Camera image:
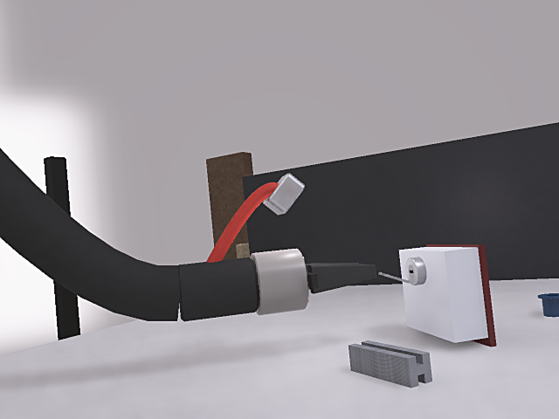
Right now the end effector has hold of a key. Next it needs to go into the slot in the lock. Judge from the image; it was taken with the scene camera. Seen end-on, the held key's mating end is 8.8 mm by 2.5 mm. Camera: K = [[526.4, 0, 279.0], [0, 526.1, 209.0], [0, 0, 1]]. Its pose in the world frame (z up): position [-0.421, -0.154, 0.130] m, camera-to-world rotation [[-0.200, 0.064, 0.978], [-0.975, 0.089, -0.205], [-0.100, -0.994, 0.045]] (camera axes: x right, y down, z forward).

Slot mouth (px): (411, 271)
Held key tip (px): (409, 282)

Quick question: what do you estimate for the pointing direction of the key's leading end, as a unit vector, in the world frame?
[-0.43, -0.82, -0.37]
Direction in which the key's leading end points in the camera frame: [0.93, 0.26, -0.27]

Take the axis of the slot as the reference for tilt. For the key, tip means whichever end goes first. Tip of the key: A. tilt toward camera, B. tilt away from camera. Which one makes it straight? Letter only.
B

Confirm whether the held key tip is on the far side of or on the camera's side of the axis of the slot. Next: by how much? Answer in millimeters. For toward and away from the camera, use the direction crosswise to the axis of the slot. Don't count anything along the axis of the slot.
Can't tell exactly from this view: somewhere between 3.0 mm to the far side and 13.0 mm to the far side. A closer look or another angle would help.

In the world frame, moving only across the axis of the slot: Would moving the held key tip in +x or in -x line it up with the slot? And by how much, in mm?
Hard to tell from this view: probably between 11.0 mm -x and 1.0 mm -x. A closer look or another angle would help.
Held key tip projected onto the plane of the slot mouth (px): (410, 282)
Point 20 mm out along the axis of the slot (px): (393, 273)

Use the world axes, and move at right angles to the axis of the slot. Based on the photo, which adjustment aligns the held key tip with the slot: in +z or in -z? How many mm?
+z, 11.6 mm

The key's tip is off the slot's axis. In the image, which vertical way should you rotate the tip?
Up

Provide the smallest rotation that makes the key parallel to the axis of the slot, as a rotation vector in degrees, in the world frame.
[-22, 0, 26]

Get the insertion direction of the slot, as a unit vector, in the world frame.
[0.00, -1.00, 0.00]
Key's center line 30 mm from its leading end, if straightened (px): (383, 285)
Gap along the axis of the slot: 1.2 mm
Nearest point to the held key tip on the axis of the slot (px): (410, 271)

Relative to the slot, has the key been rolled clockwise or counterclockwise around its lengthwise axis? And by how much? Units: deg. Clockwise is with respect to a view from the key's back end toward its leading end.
Unclear from this view: probably between 34° clockwise and 22° counterclockwise. A closer look or another angle would help.
